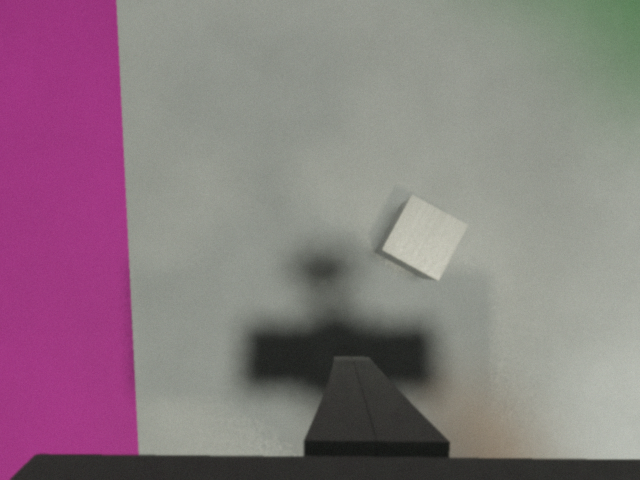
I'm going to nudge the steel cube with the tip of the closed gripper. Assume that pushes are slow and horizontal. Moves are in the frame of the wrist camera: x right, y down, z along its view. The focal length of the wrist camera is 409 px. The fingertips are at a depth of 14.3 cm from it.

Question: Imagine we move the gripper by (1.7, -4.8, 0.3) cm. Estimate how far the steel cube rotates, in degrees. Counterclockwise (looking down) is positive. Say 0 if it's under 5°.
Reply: -39
